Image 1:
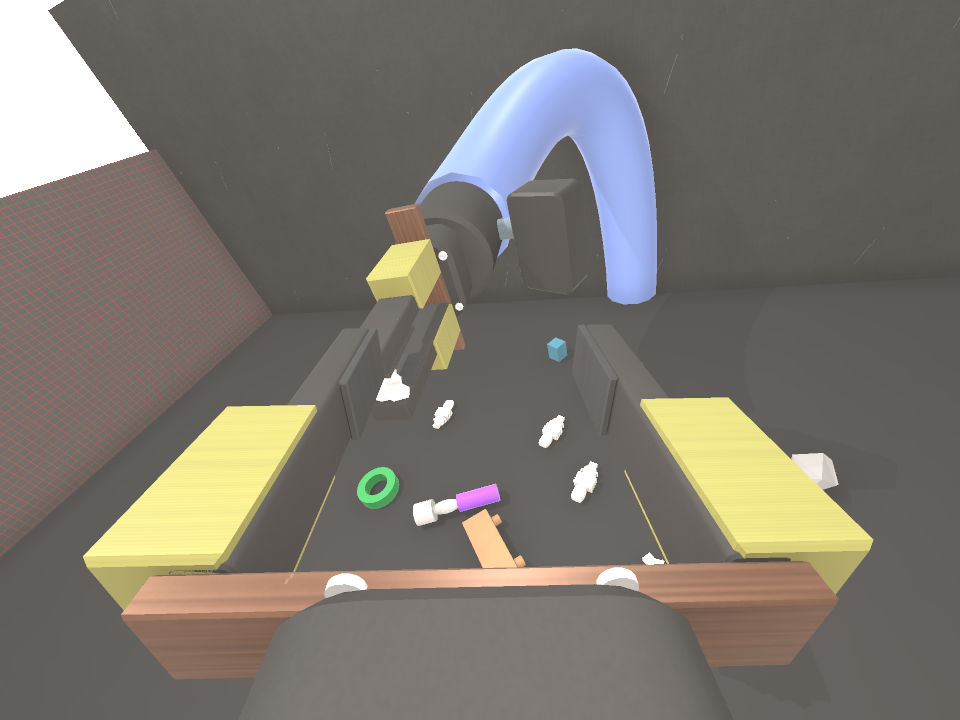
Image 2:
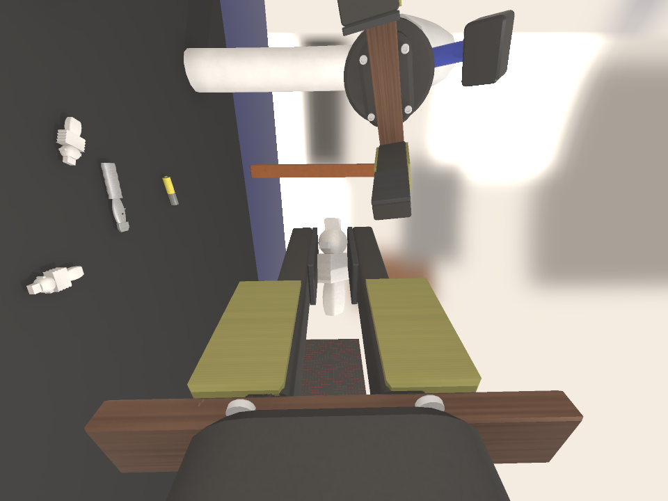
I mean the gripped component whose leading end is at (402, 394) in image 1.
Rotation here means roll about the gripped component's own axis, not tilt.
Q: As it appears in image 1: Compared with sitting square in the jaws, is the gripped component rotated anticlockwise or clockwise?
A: Clockwise
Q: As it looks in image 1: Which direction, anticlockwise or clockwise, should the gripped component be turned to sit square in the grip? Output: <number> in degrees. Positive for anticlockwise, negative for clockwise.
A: 31
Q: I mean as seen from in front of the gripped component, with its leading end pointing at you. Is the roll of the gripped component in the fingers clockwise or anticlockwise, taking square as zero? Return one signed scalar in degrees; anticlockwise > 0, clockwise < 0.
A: -31
